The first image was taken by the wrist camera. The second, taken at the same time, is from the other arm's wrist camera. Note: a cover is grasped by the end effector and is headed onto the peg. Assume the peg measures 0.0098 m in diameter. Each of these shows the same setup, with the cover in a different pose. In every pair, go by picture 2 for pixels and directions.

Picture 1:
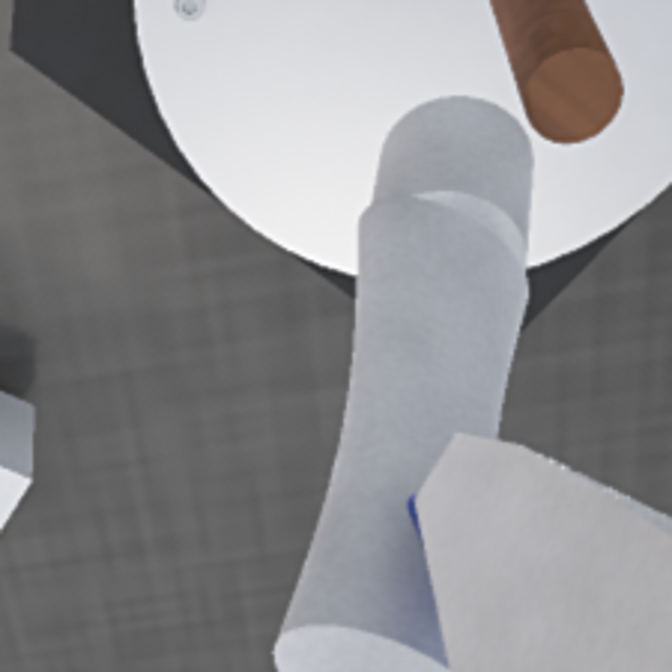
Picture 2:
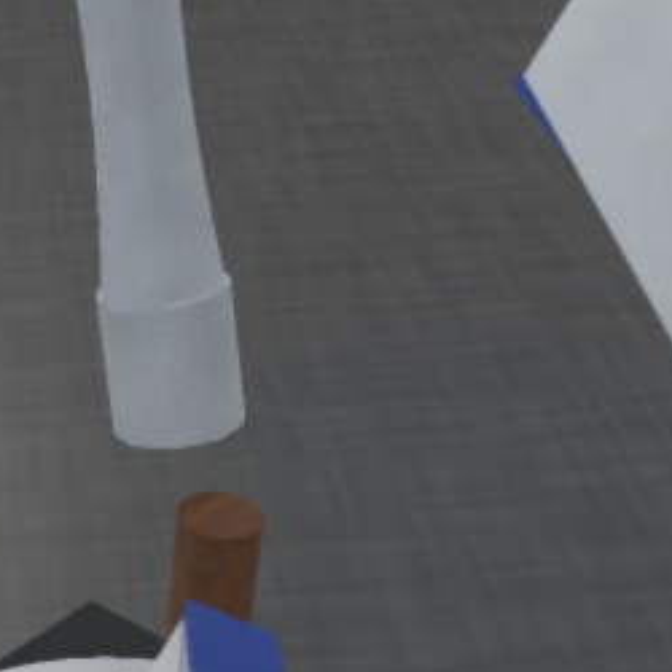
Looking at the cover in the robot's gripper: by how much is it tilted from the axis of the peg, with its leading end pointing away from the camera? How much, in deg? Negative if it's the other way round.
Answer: -6
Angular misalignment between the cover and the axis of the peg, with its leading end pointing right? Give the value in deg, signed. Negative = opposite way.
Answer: +12

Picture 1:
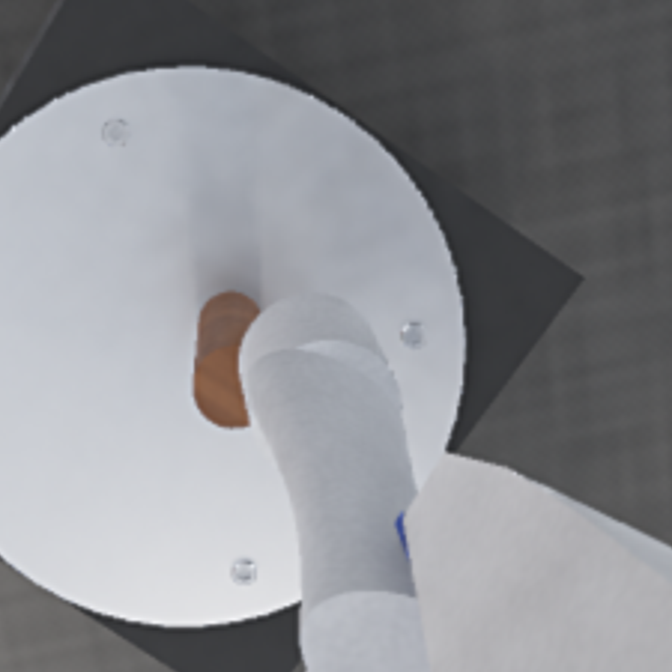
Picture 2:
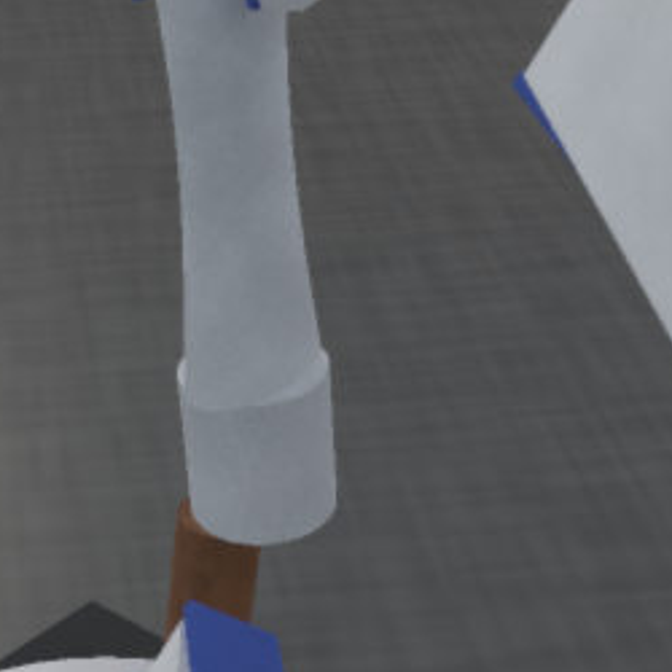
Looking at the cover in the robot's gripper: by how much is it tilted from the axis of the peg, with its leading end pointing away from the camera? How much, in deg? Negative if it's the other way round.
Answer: +4
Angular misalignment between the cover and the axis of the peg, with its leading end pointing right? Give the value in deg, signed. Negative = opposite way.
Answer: +10

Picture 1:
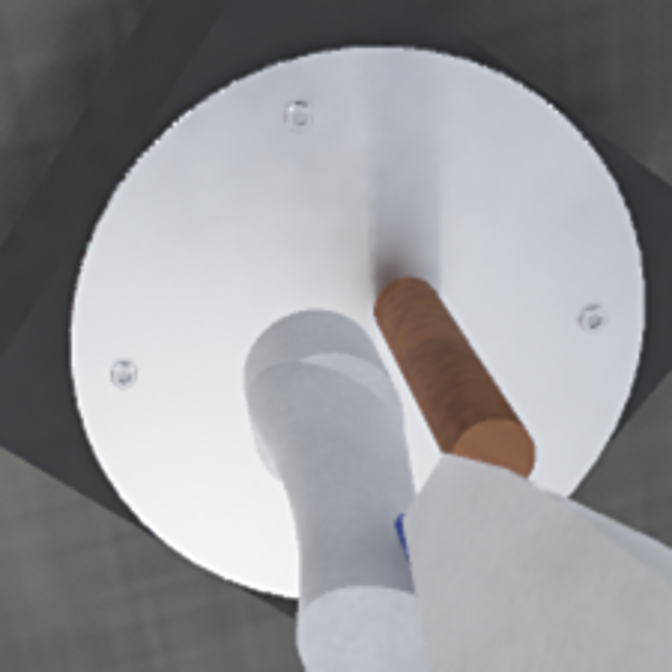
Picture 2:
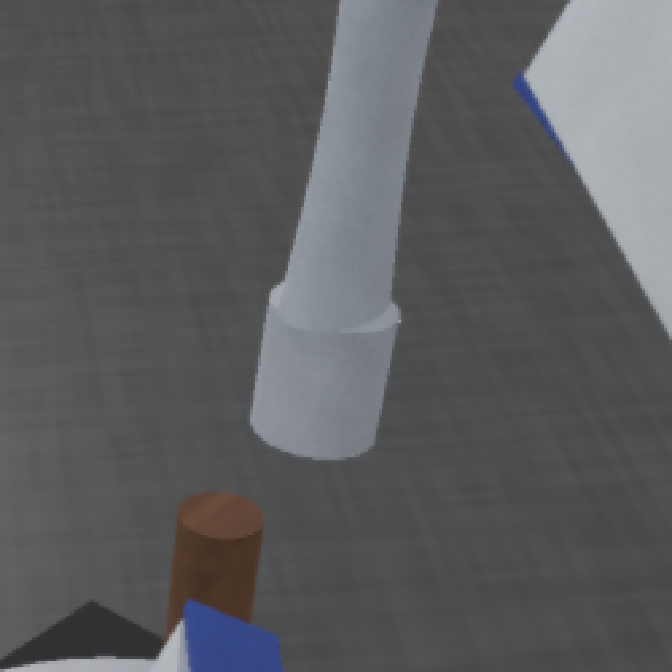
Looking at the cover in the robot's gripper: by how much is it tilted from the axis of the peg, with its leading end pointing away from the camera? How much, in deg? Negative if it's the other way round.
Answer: -1
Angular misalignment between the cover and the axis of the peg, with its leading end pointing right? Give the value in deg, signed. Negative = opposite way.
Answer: -2

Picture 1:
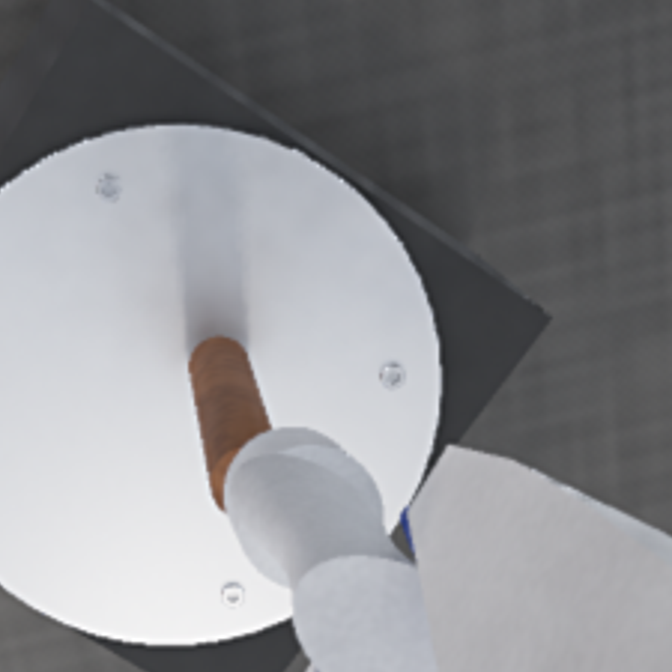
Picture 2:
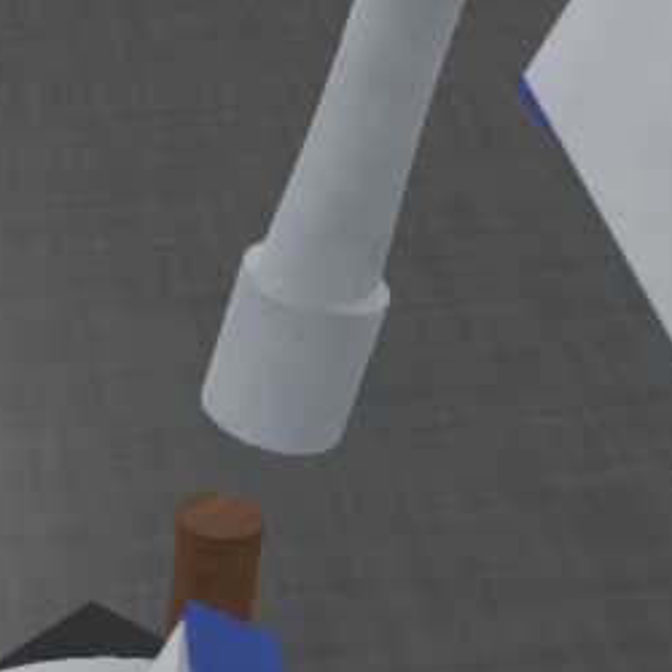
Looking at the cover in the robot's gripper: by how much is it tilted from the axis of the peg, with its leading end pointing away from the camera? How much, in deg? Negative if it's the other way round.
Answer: 0
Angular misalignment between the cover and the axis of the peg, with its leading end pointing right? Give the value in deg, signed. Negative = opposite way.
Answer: -10
